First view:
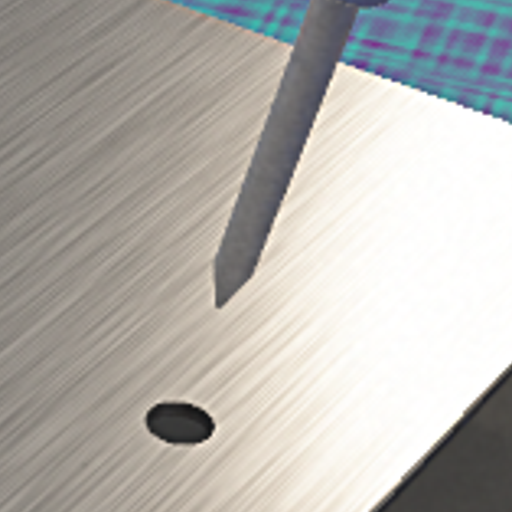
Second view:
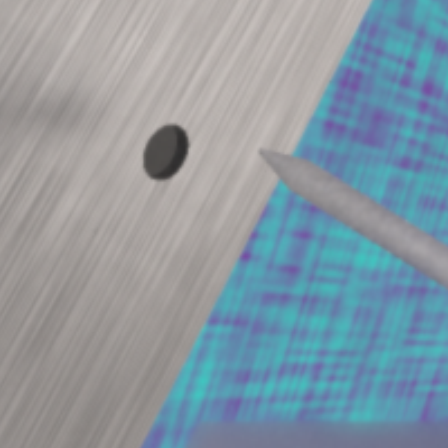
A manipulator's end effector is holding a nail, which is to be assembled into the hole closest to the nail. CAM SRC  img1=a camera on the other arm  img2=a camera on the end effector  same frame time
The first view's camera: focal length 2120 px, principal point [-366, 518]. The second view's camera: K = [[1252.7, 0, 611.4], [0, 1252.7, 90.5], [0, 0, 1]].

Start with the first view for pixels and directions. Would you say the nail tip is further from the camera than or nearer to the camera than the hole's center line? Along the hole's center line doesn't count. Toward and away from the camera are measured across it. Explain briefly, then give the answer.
The first view: leading end at [218, 305], hole at [179, 423]
The second view: leading end at [259, 150], hole at [166, 152]
Let g be the gap along the axis, d the offset away from the first view's camera, and s the offset to the right in the first view
s ≈ 1.6 mm
In the first view it looks 11.8 mm out along the axis: 0.78 g + 0.63 d = 11.8
In the second view it looks -3.8 mm across the axis (down is positive): -0.96 d - 0.28 s = -3.8
Solving: g = 12.3 mm, d = 3.5 mm
So: further

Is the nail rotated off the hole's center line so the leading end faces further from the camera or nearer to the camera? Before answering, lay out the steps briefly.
If it were straight, the nail would be seen about 54° from end-on
It's seen about 41° from end-on
Its rear end leans 54 - 41 = 13° nearer to the camera, so its leading end points further from the camera
So: further

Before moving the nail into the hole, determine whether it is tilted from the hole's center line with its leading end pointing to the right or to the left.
left

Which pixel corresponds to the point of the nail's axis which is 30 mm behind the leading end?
[303, 85]

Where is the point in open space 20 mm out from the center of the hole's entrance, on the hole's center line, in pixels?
[210, 258]

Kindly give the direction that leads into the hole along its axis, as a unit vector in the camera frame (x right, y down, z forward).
[0.03, 0.74, 0.67]

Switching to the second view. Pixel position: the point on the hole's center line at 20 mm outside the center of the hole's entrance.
[295, 199]

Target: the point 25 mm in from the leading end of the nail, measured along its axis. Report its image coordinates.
[434, 259]

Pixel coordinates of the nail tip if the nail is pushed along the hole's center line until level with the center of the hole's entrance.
[182, 123]

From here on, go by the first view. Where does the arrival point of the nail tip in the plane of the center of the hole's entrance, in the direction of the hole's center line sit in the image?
[199, 404]
